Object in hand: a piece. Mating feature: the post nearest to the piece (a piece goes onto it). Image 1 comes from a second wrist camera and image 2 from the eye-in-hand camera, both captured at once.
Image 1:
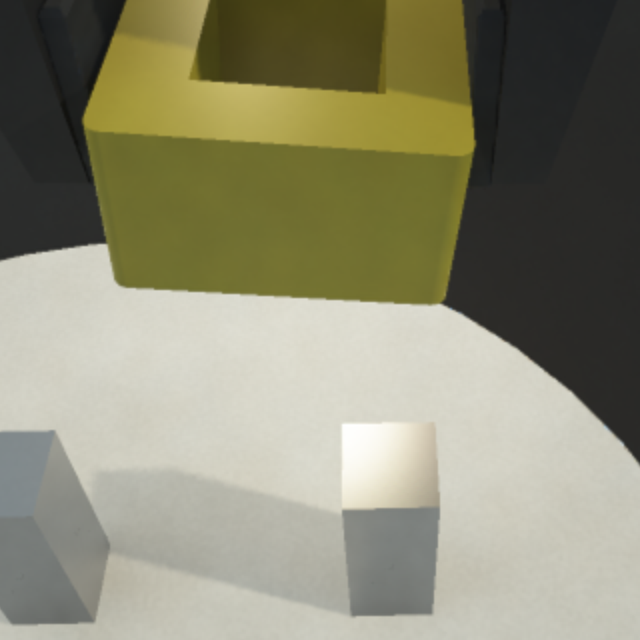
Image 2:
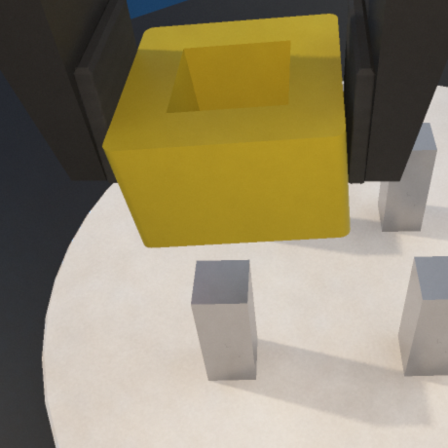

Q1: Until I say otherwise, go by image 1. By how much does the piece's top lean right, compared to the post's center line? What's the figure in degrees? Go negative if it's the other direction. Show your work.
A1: Leading end at (293, 185)
10 mm back along its center line: (294, 96)
If it were straight, that would be at (283, 95)
The difference has a component of 10.6 px right
At about 12.28 px/mm, that's 10.6 / 12.28 = 0.9 mm
Its top leans asin(0.9 / 10) = 5° that way, so its leading end points left
Answer: +5

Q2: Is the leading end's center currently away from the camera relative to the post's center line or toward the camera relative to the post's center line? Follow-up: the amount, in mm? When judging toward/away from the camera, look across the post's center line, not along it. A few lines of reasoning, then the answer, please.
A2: Image 1: leading end at (293, 185), post at (390, 464)
Image 2: leading end at (252, 173), post at (221, 281)
Let g be the gap along the axis, d the offset away from image 1's camera, and s the offset to the right in image 1
s ≈ -7.9 mm
In image 1 it looks 24.3 mm out along the axis: 0.5 g + 0.86 d + 0.06 s = 24.3
In image 2 it looks 14.2 mm out along the axis: 0.62 g - 0.78 d + 0.11 s = 14.2
Solving: g = 35.0 mm, d = 8.5 mm
Answer: Away, 8.5 mm

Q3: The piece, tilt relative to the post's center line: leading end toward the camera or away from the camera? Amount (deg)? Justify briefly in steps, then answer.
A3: If it were straight, the piece would be seen about 47° from end-on
It's seen about 47° from end-on
Its top leans 47 - 47 = 0°
Answer: 0 deg
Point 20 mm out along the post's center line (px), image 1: (389, 355)
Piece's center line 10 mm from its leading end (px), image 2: (240, 116)
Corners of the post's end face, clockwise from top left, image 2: (196, 260), (249, 259), (247, 303), (190, 304)
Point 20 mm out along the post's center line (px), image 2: (209, 208)
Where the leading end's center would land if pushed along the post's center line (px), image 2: (263, 315)
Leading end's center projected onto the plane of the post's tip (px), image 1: (317, 404)

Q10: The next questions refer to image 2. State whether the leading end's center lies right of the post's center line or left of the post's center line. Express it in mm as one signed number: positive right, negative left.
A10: +7.1

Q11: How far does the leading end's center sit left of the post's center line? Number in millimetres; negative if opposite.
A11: -7.1
